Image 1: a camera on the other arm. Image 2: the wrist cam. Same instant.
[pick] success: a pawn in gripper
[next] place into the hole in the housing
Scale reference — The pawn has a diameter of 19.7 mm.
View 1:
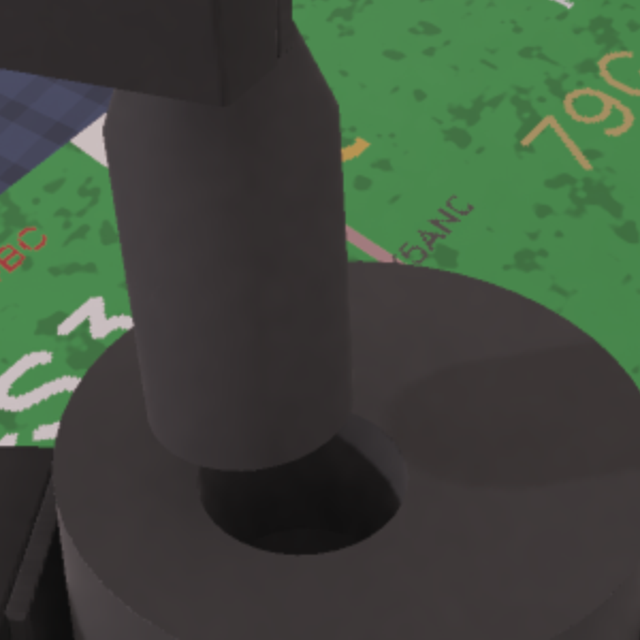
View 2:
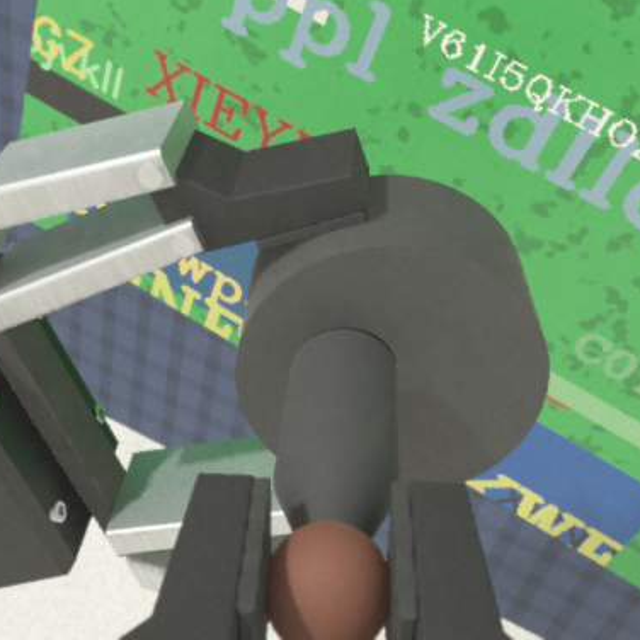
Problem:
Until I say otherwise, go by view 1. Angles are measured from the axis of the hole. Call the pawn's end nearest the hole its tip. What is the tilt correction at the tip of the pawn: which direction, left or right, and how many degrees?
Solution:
Left, 3°
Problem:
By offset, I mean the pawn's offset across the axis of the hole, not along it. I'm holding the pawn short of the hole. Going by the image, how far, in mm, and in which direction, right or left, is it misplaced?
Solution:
4.7 mm, left
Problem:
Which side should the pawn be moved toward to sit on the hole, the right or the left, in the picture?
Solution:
right
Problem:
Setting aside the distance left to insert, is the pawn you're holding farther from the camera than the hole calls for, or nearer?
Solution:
Farther
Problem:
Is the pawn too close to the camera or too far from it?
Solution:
Too far
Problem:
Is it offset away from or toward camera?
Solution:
Away
